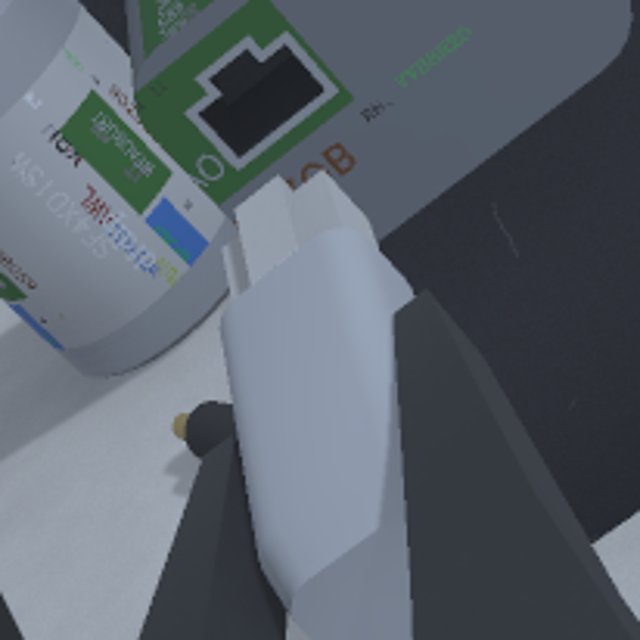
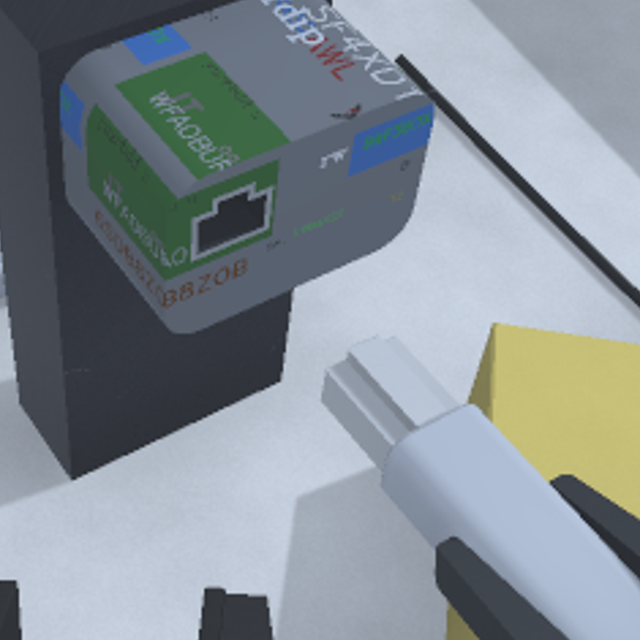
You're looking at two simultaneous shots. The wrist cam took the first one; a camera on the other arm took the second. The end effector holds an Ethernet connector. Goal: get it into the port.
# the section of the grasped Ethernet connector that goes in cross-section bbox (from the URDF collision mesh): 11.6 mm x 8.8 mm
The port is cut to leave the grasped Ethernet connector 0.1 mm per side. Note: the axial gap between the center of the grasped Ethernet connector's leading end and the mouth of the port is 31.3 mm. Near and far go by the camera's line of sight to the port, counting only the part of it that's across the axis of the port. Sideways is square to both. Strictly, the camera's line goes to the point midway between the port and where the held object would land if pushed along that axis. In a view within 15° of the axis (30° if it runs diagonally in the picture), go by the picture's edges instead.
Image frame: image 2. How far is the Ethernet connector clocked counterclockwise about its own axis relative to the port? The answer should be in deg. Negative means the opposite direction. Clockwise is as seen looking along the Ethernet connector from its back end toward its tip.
0

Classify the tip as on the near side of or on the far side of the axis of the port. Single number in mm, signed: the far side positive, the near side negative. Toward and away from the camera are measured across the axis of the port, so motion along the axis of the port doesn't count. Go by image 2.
0.0
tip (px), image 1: [294, 232]
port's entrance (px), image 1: [261, 101]
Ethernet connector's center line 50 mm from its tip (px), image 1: [385, 563]
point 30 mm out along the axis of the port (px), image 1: [293, 226]
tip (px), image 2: [356, 367]
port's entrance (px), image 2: [231, 224]
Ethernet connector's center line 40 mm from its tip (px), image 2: [554, 588]
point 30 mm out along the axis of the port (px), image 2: [351, 360]
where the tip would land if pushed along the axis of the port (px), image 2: [231, 224]
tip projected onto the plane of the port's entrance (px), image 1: [261, 101]
